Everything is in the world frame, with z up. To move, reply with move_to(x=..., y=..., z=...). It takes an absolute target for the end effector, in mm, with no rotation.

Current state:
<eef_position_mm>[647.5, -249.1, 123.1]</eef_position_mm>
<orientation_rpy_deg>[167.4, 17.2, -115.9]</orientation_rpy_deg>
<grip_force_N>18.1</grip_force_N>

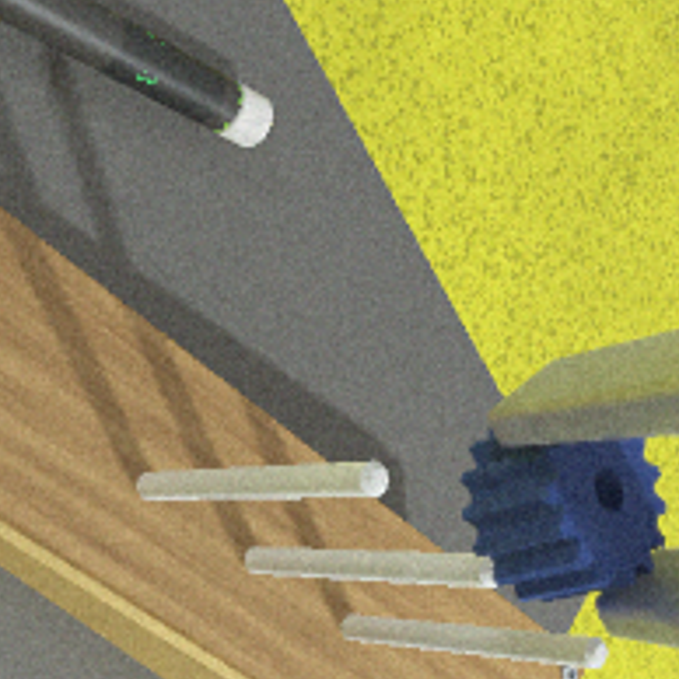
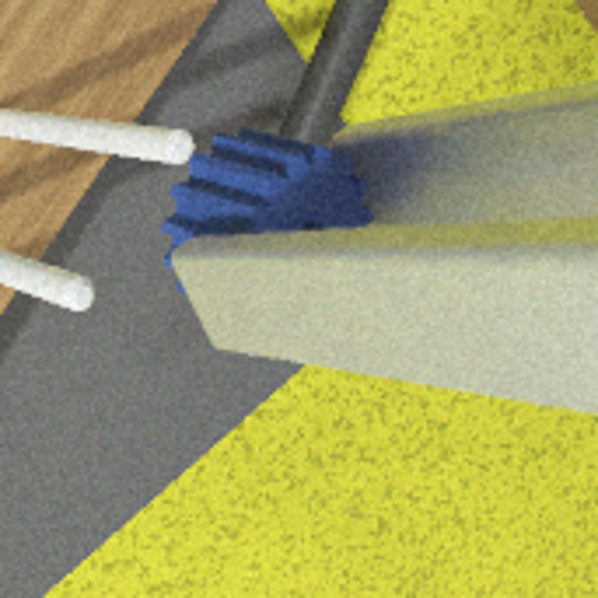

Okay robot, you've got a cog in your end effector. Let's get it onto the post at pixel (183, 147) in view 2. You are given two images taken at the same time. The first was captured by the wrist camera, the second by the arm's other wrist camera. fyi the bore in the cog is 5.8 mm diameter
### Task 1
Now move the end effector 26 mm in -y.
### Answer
move_to(x=647.5, y=-275.1, z=123.1)
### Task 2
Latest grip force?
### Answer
18.1 N
